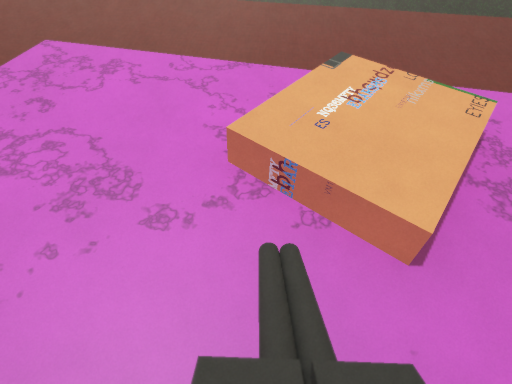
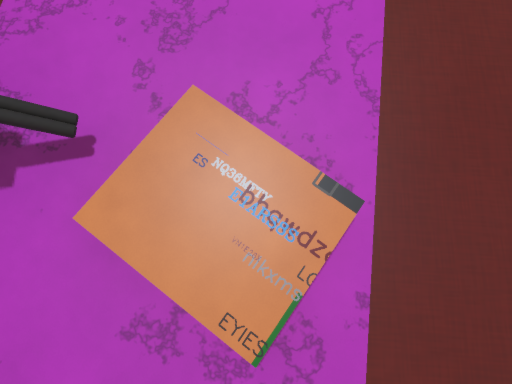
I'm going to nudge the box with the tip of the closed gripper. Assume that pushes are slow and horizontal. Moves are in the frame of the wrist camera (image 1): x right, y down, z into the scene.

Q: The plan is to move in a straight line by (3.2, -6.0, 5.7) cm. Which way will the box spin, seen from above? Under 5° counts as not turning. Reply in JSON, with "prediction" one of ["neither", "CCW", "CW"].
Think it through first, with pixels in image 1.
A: The push goes from (278, 253) to (327, 128).
In image 1, it goes mostly up.
The center of mass is at (366, 130). Projected to the push's height, it's at (369, 120).
The push's line passes left of the center of mass.
Pushing up, left of the center of mass, turns it clockwise.
Answer: {"prediction": "CW"}

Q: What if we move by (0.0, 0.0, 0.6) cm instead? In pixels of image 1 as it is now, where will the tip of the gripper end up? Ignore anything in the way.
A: (277, 250)

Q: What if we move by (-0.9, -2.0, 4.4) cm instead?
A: (256, 198)
